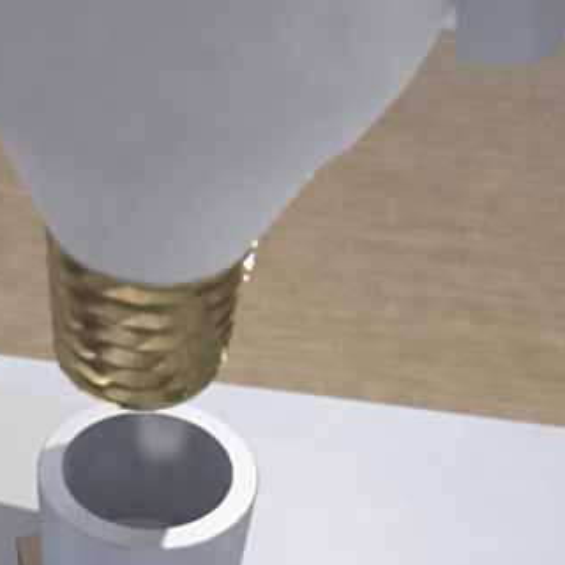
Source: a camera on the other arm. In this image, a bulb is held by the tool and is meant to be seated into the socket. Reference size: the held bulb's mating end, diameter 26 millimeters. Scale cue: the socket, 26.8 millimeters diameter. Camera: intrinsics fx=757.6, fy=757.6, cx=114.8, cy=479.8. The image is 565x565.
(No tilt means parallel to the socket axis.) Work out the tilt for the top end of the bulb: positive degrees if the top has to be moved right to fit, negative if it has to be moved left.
-1.7°
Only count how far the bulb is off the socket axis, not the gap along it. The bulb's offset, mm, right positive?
-2.4 mm
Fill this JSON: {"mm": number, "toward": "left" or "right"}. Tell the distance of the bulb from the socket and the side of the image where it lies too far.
{"mm": 2.4, "toward": "left"}
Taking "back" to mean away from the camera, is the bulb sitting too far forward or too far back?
too far back
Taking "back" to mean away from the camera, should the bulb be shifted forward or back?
forward
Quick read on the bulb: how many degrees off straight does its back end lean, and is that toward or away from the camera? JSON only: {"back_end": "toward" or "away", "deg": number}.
{"back_end": "toward", "deg": 17.0}
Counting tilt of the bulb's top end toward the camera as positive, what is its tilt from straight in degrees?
17.0°
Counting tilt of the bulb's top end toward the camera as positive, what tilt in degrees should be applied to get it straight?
-17.0°
